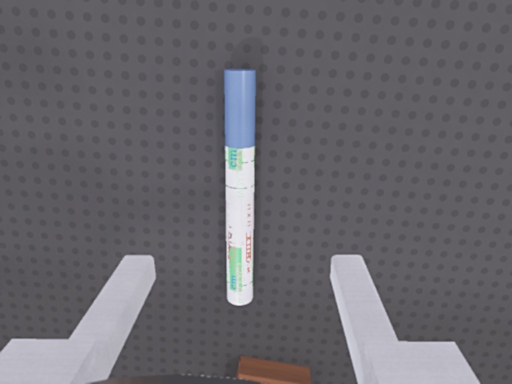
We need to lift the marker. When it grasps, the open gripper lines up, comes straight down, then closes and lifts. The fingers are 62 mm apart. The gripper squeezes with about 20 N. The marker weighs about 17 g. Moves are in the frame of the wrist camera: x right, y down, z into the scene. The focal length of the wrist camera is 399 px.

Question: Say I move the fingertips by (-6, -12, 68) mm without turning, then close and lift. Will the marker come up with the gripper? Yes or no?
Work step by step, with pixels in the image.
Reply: Open fingertips: (176, 219) and (294, 219)
Their height above the table: 34 mm
Way in: clear.
Between the pads: nothing. They close 18 mm short of it.
Answer: No
